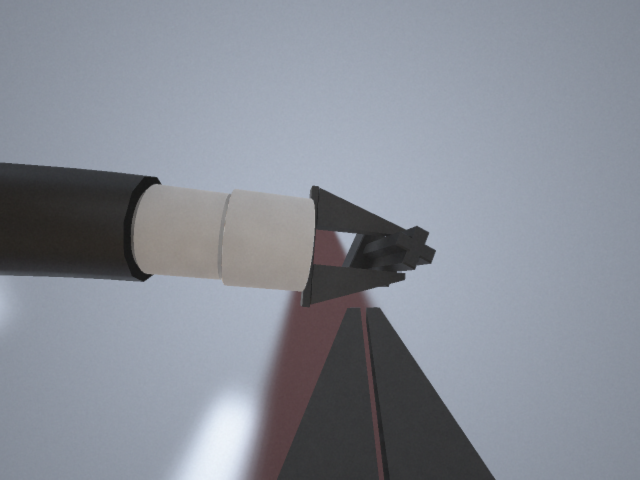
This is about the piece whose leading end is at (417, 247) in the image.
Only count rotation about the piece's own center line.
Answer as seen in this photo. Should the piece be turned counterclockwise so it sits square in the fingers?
Yes

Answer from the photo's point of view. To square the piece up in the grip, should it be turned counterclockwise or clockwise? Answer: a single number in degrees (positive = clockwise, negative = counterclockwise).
-21.3

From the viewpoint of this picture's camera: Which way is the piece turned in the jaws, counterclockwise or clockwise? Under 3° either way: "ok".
Clockwise

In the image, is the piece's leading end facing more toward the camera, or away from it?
Toward
